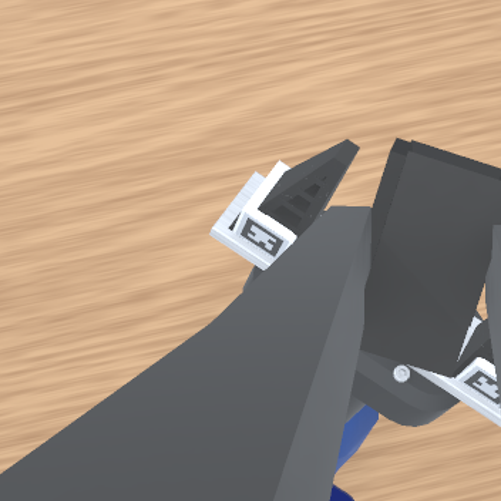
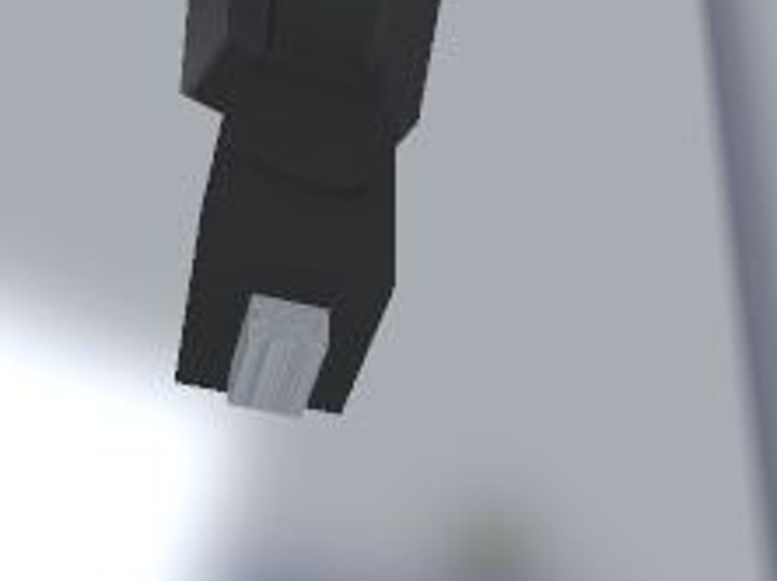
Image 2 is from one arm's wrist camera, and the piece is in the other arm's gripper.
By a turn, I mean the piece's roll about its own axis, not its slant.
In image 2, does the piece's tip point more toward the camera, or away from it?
toward
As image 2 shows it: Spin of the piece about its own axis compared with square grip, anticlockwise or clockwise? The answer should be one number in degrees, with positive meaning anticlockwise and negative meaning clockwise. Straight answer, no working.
16
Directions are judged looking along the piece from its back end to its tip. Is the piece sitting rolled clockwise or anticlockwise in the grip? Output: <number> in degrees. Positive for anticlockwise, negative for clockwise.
-16
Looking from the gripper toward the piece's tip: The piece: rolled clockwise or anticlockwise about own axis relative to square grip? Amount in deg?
16° clockwise
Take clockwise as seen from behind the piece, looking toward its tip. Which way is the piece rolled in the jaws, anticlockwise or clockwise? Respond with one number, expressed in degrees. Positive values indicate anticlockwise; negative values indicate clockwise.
-16
